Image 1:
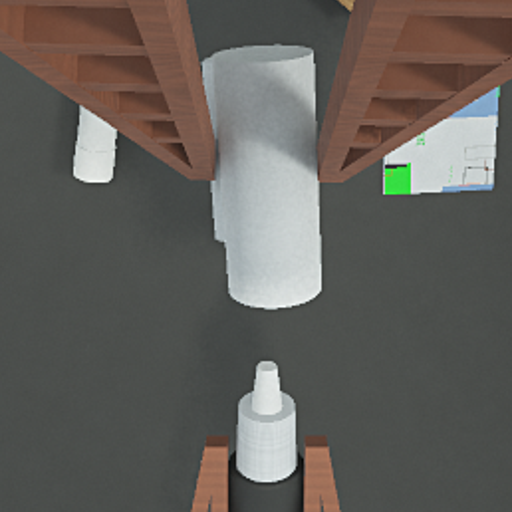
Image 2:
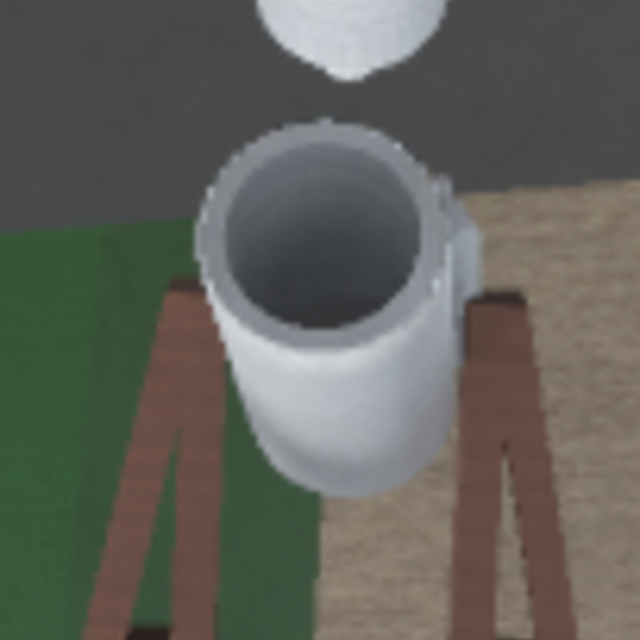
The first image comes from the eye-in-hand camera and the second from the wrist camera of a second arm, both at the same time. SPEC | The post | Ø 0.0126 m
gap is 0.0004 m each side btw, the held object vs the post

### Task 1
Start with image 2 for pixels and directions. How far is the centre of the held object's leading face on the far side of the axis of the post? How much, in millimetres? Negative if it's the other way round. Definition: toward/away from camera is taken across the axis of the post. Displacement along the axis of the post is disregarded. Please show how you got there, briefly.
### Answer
Image 2: leading end at (322, 235), post at (349, 51)
Image 1: leading end at (275, 288), post at (267, 366)
Let g be the gap along the axis, d the offset away from image 2's camera, and s the offset to the right in image 2
s ≈ -1.4 mm
In image 2 it looks 12.5 mm out along the axis: 0.43 g - 0.9 d - 0.01 s = 12.5
In image 1 it looks 14.0 mm out along the axis: 0.84 g + 0.54 d + 0.01 s = 14.0
Solving: g = 19.6 mm, d = -4.5 mm
Answer: -4.5
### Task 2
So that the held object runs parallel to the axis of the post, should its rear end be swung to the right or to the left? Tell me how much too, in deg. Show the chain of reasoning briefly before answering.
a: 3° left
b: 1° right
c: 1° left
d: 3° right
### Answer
Leading end at (322, 235)
30 mm back along its center line: (344, 353)
If it were straight, that would be at (319, 377)
The difference has a component of 23.8 px to the right
At about 13.01 px/mm, that's 23.8 / 13.01 = 1.8 mm
Its rear end leans asin(1.8 / 30) = 3° that way, so its leading end points to the left
Answer: a
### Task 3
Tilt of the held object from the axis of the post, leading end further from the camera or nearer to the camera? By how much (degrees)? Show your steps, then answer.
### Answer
Leading end at (322, 235)
30 mm back along its center line: (344, 353)
If it were straight, that would be at (319, 377)
The difference has a component of 24.4 px further from the camera
At about 12.24 px/mm, that's 24.4 / 12.24 = 2.0 mm
Its rear end leans asin(2.0 / 30) = 4° that way, so its leading end points nearer to the camera
Answer: Nearer, 4°
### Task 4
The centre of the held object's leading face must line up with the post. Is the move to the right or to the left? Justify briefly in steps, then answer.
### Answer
Leading end at (322, 235), post at (349, 51)
Gap along the axis ≈ 19.6 mm
Pushed straight on, it lands at (324, 118)
Its miss has a component of 23.2 px to the left
Scale that way ≈ 16.3 px/mm
Offset = 23.2 / 16.3 = 1.4 mm
Answer: Right
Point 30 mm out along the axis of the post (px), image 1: (268, 226)
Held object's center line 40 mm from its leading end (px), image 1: (263, 70)
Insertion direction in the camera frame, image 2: [0.02, -0.42, -0.91]
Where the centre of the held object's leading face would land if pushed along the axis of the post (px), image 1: (274, 379)
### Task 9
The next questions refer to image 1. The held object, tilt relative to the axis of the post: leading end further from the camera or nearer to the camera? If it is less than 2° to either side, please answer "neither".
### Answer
Nearer
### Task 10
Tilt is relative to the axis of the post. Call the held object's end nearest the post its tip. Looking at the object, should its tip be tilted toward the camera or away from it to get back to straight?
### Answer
away
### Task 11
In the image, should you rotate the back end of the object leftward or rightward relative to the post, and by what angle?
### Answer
Rightward, 3°
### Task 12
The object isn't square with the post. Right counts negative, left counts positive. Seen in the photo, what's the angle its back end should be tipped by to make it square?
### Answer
-3°
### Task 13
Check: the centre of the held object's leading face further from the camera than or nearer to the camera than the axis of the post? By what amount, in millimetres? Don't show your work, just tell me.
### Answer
Nearer, 4.6 mm
